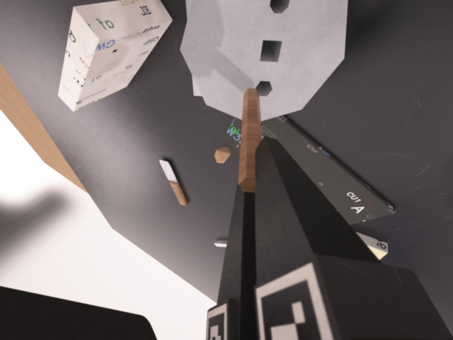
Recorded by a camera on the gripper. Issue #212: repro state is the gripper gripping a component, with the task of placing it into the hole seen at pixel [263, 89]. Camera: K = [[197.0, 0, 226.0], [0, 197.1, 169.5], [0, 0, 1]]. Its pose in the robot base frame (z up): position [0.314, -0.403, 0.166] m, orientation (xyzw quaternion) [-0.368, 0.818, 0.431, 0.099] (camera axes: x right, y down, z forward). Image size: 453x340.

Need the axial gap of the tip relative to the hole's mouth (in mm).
7

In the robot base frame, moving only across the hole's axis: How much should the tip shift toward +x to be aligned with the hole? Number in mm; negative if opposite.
-5

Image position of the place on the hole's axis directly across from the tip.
(265, 94)

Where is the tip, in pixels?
(251, 94)

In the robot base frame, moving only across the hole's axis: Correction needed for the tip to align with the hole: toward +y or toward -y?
-y

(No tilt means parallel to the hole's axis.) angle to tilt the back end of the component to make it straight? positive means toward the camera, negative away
-3°

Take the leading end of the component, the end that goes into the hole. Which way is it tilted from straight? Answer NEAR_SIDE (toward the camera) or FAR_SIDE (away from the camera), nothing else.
FAR_SIDE

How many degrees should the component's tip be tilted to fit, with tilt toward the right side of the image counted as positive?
-3°

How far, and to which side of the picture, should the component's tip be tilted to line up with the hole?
3° to the left

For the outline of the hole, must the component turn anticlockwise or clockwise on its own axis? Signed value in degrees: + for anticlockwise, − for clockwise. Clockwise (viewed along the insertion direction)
-1

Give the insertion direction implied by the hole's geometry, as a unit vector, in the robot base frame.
[0.38, 0.25, -0.89]

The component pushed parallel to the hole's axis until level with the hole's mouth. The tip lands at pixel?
(250, 89)

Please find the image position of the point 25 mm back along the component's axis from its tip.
(251, 119)

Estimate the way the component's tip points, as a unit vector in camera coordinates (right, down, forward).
[0.09, -0.71, 0.70]

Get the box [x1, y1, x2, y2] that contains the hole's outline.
[255, 81, 272, 96]

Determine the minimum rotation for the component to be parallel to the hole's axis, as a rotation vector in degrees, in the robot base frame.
[1, -4, -1]

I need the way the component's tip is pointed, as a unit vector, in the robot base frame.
[0.31, 0.25, -0.92]

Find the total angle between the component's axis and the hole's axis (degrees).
4
